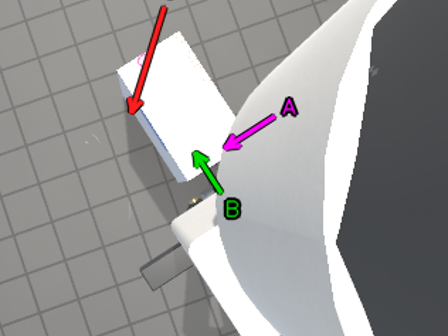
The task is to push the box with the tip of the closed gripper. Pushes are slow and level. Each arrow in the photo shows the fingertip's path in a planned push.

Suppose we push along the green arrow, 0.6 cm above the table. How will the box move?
It slides along with almost no turn.
